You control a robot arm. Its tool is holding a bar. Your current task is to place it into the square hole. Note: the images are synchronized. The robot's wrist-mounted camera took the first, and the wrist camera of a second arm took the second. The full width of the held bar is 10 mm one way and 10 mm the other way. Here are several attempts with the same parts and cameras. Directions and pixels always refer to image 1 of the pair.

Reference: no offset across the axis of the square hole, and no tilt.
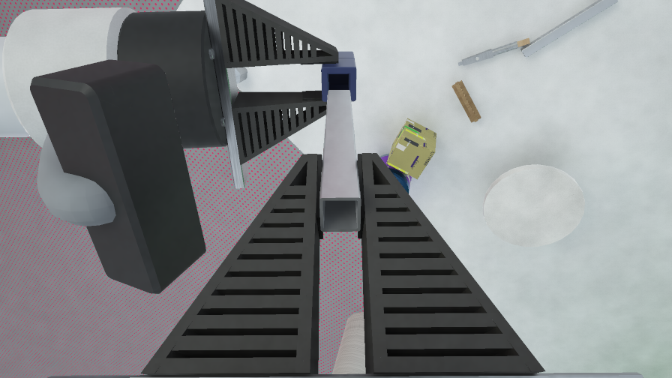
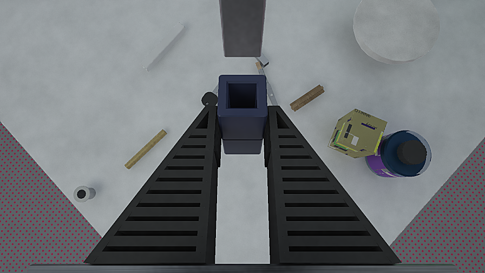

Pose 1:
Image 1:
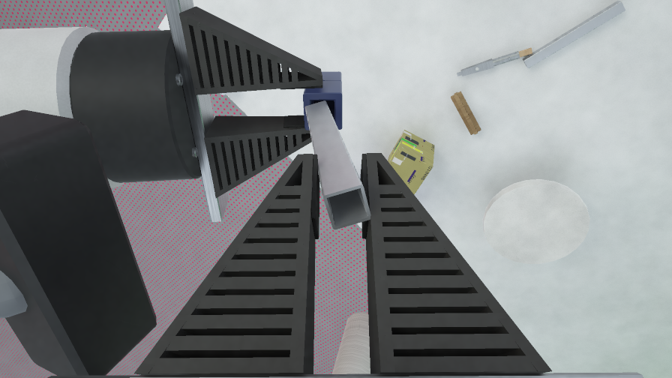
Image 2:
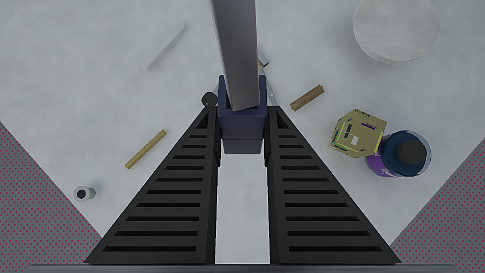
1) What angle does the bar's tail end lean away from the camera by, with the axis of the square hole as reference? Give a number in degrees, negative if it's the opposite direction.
-6

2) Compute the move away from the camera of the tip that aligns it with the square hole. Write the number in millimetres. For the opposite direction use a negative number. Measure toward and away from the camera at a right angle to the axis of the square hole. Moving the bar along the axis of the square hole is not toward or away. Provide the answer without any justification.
-1
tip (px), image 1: (318, 113)
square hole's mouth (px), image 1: (323, 112)
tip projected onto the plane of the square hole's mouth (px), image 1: (318, 112)

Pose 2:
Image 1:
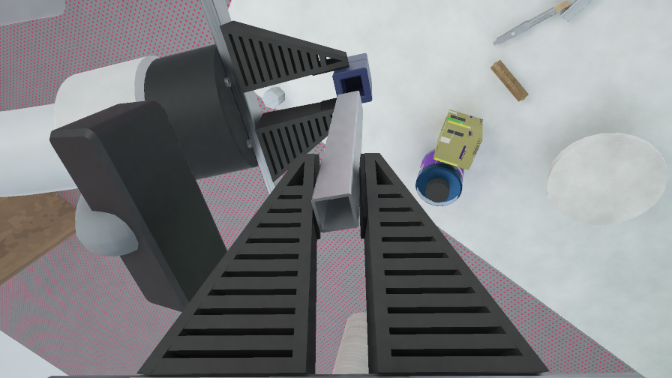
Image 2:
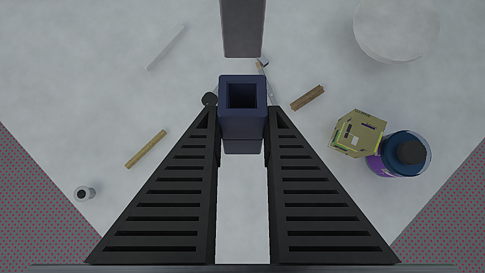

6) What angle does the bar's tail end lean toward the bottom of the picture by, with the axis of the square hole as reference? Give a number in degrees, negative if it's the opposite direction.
0

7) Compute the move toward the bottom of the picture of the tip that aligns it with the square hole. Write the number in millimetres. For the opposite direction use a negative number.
0
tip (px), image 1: (350, 103)
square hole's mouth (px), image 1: (352, 88)
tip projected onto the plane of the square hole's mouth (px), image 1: (352, 88)

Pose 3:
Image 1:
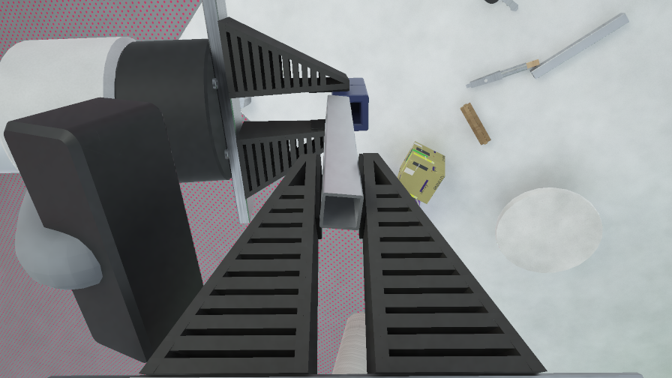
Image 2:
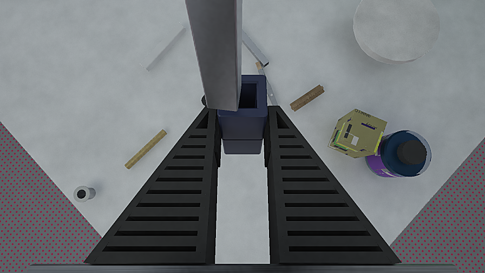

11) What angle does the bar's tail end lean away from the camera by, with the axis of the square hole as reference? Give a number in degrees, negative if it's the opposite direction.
1

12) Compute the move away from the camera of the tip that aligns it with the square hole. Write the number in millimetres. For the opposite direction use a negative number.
6
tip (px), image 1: (337, 106)
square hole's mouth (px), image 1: (350, 113)
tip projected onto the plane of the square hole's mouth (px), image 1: (337, 101)

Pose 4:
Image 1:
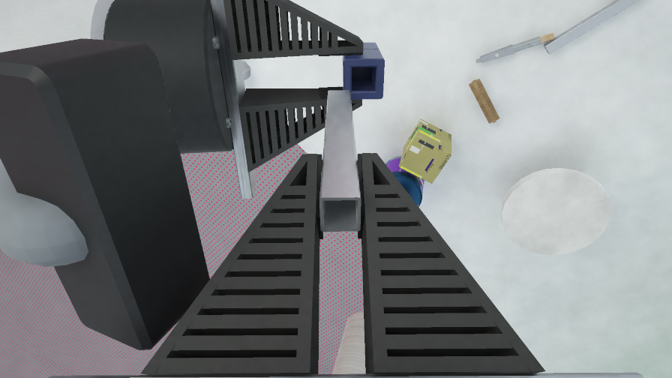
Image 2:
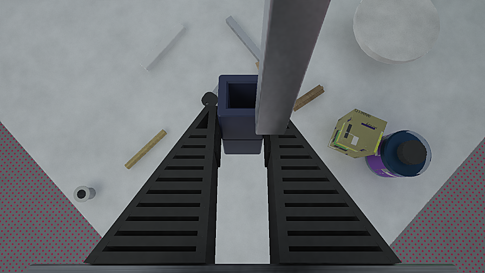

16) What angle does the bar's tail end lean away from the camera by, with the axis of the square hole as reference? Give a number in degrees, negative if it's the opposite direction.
0

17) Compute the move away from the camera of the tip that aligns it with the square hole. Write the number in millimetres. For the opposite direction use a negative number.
-8
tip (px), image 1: (339, 101)
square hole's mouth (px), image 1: (363, 79)
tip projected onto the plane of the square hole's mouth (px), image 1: (339, 101)
